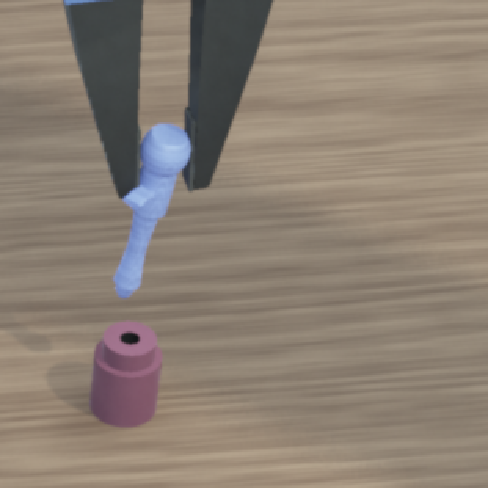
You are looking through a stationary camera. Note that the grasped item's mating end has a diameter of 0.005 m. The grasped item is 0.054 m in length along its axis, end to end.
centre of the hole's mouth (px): [130, 338]
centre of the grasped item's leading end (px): [123, 294]
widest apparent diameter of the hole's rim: 20 px
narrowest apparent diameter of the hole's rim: 13 px
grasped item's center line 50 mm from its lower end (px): [166, 147]
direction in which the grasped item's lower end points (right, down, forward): [-0.13, 0.67, 0.73]
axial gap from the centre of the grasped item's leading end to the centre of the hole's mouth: 8.2 mm
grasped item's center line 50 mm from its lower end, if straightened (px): [138, 141]
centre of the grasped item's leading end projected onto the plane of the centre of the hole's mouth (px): [120, 317]

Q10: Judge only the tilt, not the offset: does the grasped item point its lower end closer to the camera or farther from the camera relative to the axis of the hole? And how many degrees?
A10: farther, 1°

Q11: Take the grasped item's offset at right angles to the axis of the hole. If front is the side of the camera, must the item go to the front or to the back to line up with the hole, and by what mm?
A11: To the front, 8.3 mm.

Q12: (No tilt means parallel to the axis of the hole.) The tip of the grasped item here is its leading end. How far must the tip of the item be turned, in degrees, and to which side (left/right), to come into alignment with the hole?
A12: 8 degrees, right

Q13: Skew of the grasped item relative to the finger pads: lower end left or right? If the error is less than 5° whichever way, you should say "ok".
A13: left

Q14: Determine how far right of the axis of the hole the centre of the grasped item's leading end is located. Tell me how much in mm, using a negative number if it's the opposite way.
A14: -3.1

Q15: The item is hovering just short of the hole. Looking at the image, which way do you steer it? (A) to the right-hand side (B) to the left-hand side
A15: A
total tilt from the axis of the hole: 8°
